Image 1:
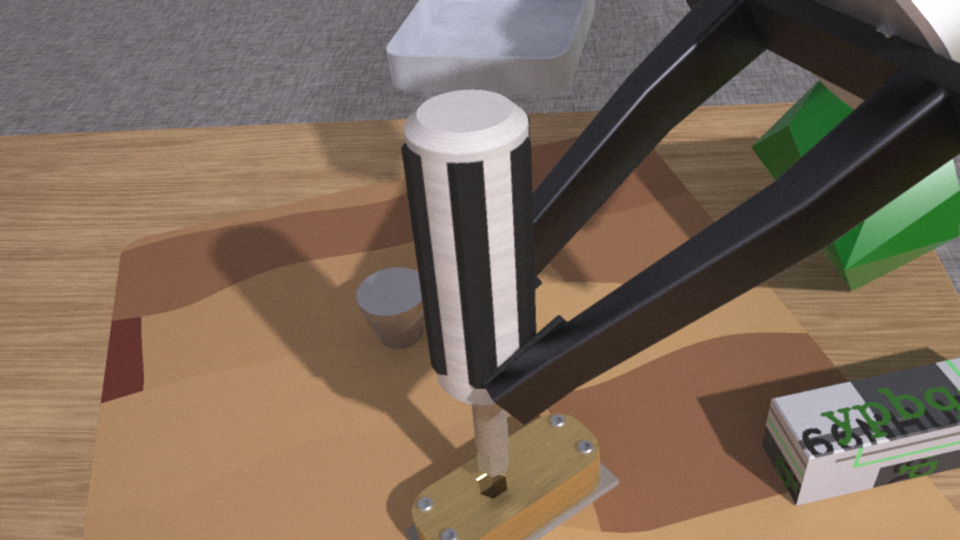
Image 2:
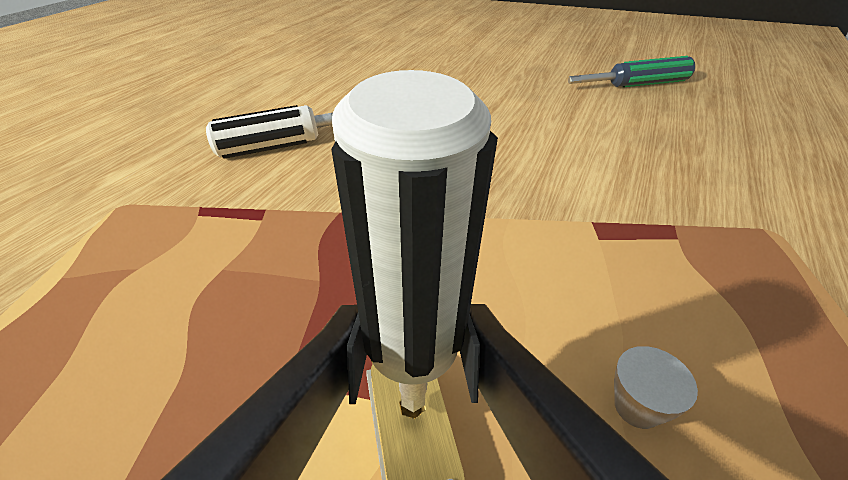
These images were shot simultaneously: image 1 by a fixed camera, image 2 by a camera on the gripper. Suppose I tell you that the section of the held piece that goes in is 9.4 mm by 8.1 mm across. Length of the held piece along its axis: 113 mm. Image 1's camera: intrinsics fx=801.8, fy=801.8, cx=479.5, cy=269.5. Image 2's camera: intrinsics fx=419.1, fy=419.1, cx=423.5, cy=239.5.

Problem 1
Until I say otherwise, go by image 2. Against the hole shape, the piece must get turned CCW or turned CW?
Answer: CCW
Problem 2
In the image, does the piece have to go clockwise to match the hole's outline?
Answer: No.
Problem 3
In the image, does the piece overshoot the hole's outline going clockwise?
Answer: Yes.
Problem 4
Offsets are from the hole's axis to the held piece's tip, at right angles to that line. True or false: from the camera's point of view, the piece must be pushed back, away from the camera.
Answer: True
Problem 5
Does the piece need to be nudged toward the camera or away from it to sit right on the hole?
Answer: Away from it
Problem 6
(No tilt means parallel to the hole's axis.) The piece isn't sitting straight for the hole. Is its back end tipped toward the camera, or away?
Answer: Toward
